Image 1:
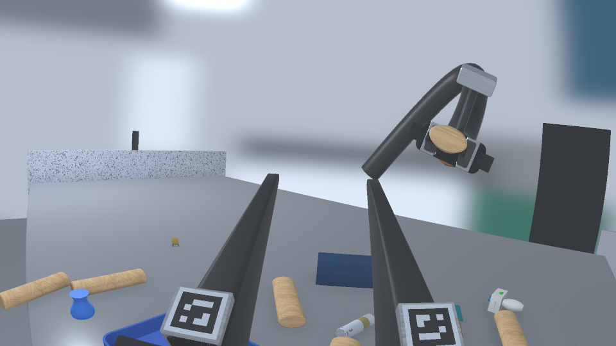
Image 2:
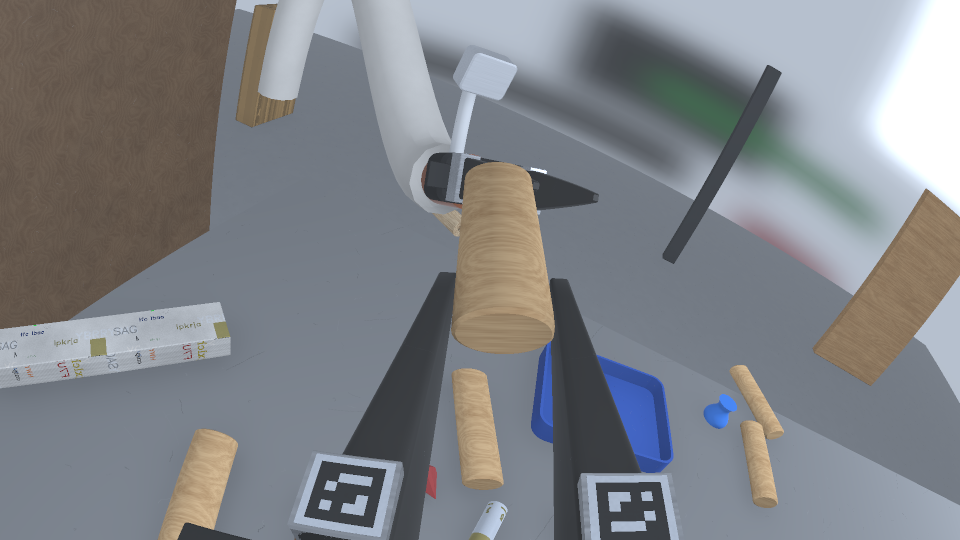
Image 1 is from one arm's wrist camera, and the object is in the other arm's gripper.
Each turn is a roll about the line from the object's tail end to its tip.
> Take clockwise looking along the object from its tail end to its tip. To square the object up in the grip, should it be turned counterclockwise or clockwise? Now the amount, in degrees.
0.0 degrees
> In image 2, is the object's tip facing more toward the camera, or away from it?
away
